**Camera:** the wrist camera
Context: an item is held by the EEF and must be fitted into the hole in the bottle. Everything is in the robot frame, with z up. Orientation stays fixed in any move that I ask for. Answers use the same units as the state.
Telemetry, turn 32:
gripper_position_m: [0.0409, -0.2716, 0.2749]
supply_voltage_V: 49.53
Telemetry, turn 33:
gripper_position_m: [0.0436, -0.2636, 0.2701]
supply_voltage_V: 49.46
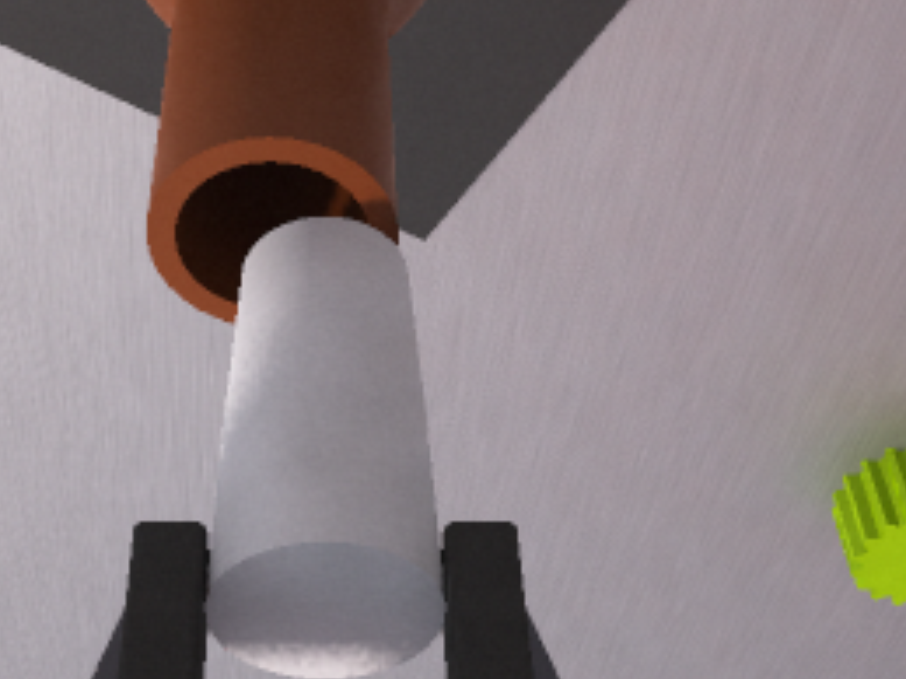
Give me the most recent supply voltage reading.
49.46 V
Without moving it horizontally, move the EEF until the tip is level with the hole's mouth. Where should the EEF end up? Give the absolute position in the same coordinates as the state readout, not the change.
[0.0436, -0.2636, 0.2687]
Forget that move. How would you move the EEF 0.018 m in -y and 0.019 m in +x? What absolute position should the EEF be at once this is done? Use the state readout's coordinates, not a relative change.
[0.0626, -0.2816, 0.2701]
